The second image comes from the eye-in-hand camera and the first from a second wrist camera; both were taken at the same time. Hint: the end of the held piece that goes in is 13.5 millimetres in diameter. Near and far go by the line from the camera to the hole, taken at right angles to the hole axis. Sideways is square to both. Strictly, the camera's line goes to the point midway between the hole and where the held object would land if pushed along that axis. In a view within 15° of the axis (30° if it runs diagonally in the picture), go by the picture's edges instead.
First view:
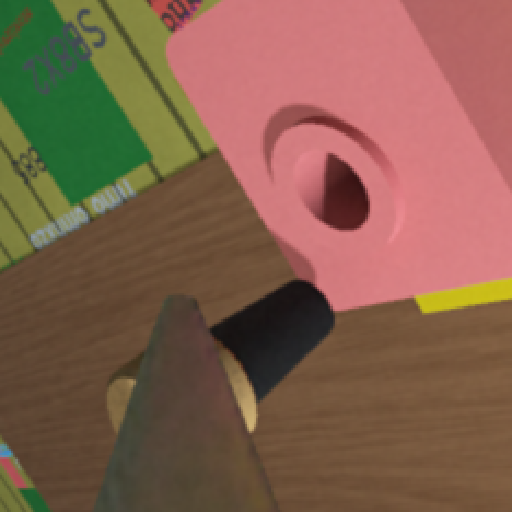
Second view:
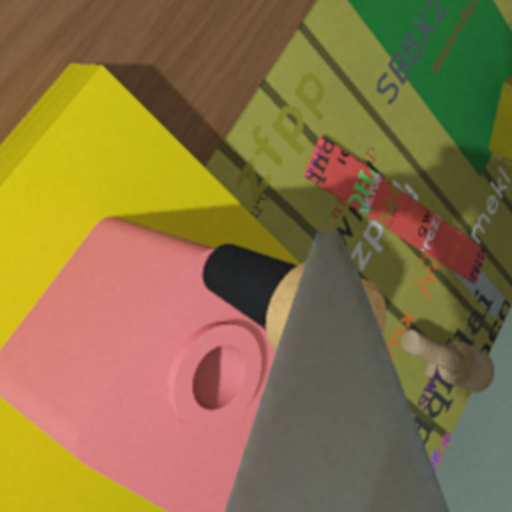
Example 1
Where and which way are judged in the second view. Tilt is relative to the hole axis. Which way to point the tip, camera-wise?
Away from the camera.

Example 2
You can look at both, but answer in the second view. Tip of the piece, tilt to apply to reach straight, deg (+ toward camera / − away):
-4.5°

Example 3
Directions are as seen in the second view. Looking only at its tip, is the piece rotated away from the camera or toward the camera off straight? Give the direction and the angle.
Toward the camera, 4.5°

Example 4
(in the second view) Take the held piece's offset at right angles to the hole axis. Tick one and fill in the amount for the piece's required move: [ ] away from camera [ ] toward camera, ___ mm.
Away from camera, 13 mm

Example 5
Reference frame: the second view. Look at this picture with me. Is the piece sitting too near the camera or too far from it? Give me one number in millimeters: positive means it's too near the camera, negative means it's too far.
+13 mm

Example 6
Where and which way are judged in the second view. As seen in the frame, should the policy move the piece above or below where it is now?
Below

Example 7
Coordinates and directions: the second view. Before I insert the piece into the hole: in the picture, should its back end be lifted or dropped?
Lifted

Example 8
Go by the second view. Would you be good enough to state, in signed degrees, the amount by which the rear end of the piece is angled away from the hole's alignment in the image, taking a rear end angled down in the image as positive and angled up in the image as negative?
+4.6°

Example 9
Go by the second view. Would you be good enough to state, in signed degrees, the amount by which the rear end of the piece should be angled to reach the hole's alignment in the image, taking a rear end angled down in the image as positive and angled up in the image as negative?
-4.6°
